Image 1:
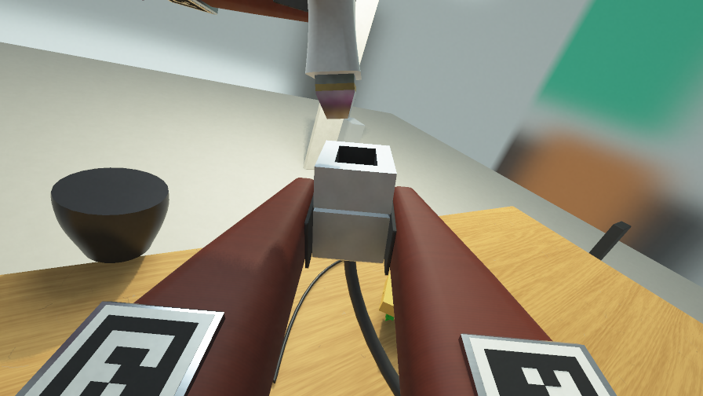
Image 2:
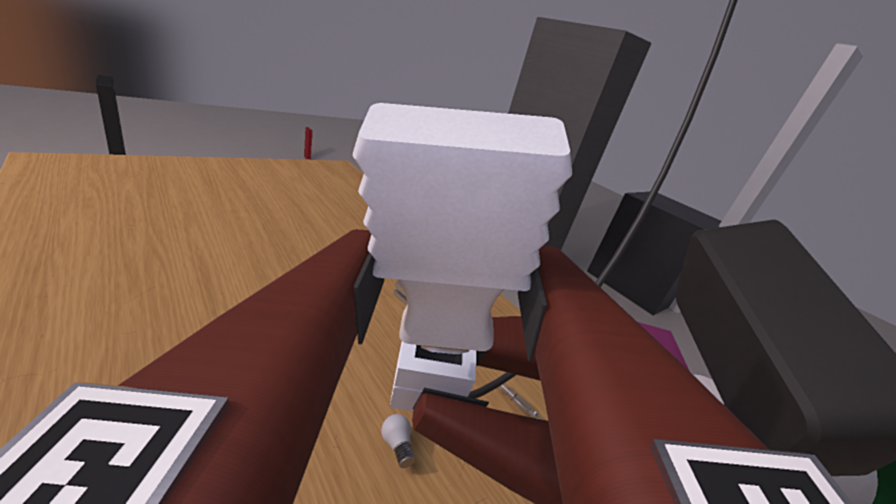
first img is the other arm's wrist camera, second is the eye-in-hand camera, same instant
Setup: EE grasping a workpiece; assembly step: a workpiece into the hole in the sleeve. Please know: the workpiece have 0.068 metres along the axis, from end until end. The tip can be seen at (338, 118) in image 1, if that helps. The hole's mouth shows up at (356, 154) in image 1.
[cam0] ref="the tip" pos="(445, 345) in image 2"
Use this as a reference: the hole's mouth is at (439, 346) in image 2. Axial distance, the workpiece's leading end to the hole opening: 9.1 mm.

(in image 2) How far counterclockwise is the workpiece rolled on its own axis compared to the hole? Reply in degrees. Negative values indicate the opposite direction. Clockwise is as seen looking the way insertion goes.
-0.2
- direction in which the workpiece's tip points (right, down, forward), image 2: [-0.05, 0.67, 0.74]
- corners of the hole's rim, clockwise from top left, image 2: (418, 329), (463, 337), (462, 365), (414, 357)
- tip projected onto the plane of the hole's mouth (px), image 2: (439, 362)
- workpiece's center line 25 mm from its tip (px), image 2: (450, 293)
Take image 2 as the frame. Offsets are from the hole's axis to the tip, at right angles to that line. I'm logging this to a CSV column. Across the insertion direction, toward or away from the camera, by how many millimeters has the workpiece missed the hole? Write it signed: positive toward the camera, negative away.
5.1
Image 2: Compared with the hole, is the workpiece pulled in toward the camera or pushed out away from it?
Pulled in
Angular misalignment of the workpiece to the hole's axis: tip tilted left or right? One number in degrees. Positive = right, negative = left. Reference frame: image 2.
6.8
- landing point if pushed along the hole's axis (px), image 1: (336, 153)
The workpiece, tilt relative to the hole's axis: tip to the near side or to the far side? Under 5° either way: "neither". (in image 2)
far side
